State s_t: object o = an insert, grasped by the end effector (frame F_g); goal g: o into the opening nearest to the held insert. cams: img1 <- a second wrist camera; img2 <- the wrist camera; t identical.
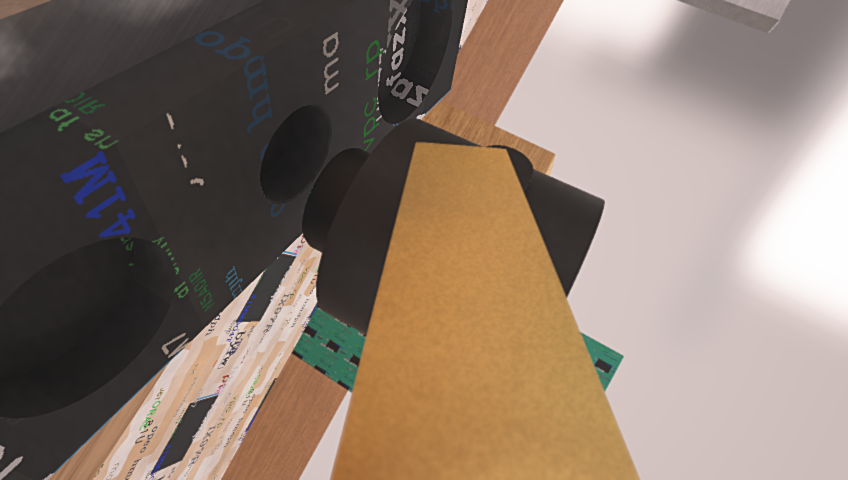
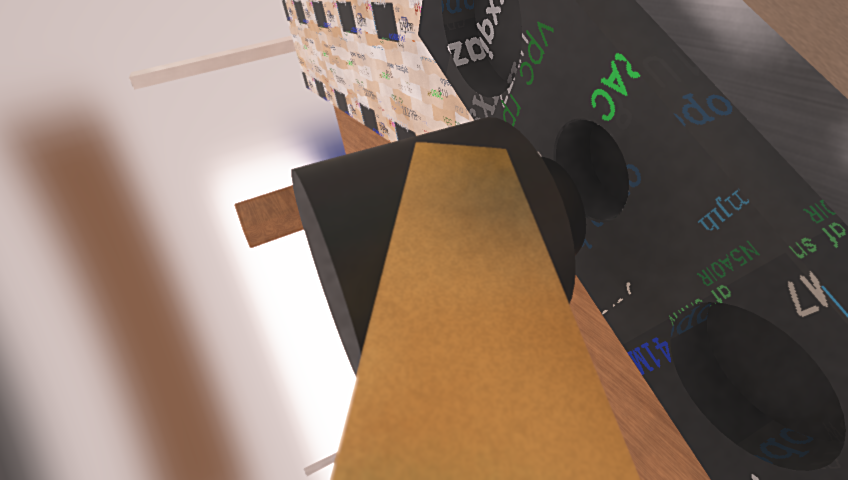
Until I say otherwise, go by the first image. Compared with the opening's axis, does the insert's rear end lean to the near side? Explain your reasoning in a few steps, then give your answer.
If it were straight, the insert would be seen about 65° from end-on
It's seen about 67° from end-on
Its rear end leans 67 - 65 = 2° to the far side, so its leading end points to the near side
Answer: No

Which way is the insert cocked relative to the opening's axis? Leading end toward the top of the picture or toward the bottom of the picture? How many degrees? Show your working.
Leading end at (333, 196)
10 mm back along its center line: (365, 212)
If it were straight, that would be at (363, 213)
The difference has a component of 1.6 px toward the top of the picture
At about 3.73 px/mm, that's 1.6 / 3.73 = 0.4 mm
Its rear end leans asin(0.4 / 10) = 2° that way, so its leading end points toward the bottom of the picture
Answer: Down, 2 deg

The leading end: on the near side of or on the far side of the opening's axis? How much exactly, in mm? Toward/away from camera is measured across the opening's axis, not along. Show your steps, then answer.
The first image: leading end at (333, 196), opening at (298, 155)
The second image: leading end at (552, 208), opening at (587, 171)
Let g be the gap along the axis, d the offset away from the first image's camera, and s the offset downward in the first image
s ≈ 5.4 mm
In the first image it looks 13.1 mm out along the axis: 0.86 g + 0.51 d - 0.01 s = 13.1
In the second image it looks 5.8 mm across the axis (down is positive): -0.87 d + 0.49 s = 5.8
Solving: g = 17.4 mm, d = -3.6 mm
Answer: Near side, 3.6 mm
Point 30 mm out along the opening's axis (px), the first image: (385, 202)
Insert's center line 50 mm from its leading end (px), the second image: (381, 265)
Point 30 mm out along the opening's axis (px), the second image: (500, 205)
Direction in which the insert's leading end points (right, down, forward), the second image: [0.91, -0.30, 0.28]
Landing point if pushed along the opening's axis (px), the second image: (601, 188)
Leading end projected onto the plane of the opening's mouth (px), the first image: (283, 169)

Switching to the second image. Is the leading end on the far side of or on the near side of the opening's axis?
Near side

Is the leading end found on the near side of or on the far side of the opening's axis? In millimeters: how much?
Near side, 2.8 mm
